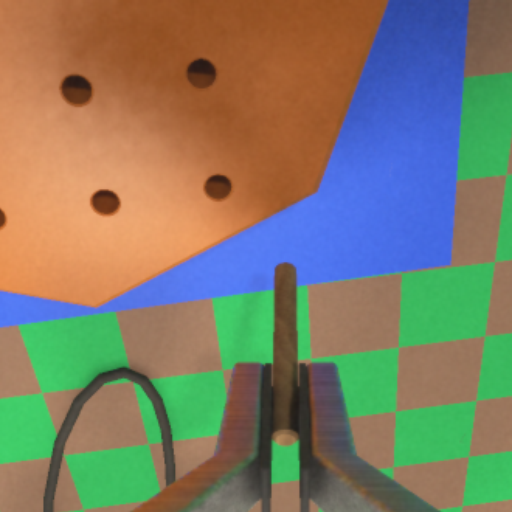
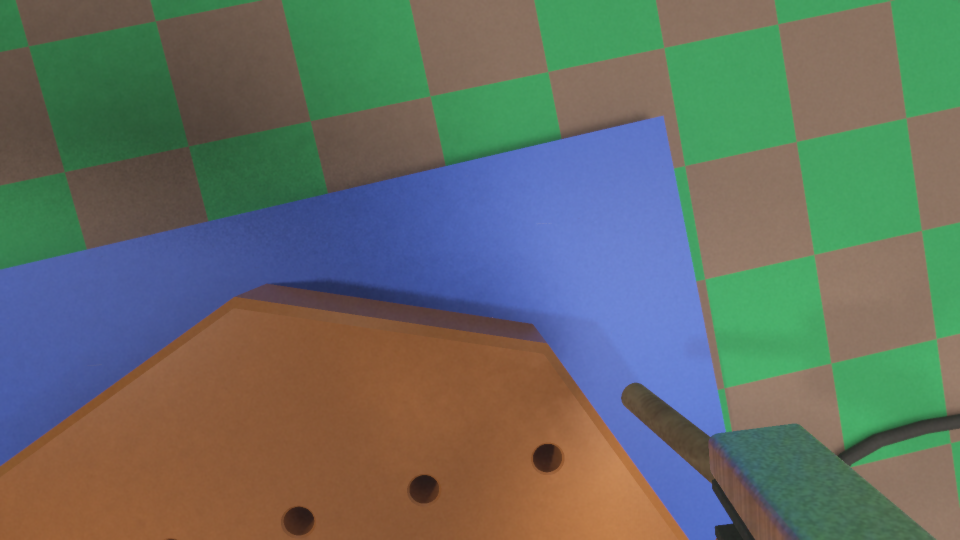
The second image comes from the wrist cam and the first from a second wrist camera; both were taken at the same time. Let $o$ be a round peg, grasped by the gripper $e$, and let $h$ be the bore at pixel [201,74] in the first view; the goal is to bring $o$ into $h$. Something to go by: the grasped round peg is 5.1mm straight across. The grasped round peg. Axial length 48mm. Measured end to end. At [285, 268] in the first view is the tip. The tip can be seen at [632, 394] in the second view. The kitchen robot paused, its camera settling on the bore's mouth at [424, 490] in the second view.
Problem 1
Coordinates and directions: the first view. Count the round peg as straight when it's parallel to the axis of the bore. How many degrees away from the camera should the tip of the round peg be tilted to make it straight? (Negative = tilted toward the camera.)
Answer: 8°
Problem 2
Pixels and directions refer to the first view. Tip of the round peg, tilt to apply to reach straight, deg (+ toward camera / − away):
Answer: -8°
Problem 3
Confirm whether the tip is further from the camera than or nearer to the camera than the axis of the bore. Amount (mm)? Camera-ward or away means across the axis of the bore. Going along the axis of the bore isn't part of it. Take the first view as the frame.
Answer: Further, 42.7 mm
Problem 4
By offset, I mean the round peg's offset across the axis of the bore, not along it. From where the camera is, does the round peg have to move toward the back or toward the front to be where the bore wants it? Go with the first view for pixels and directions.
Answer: front
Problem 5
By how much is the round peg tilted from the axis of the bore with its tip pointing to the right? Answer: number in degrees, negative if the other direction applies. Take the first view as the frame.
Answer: 8
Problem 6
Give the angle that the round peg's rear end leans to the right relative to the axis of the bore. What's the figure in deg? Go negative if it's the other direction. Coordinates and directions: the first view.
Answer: -8
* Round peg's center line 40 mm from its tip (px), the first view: [285, 408]
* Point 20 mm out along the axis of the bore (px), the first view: [206, 113]
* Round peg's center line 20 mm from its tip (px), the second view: [694, 446]
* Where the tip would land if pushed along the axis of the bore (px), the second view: [616, 379]
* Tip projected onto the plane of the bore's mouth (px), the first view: [280, 245]
